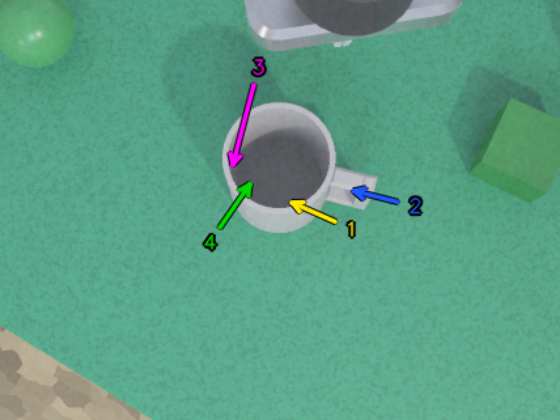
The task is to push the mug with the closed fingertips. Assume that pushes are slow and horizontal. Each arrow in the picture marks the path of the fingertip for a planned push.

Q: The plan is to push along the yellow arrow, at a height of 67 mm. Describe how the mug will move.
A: It slides, and turns clockwise by about 25° (seen from above).
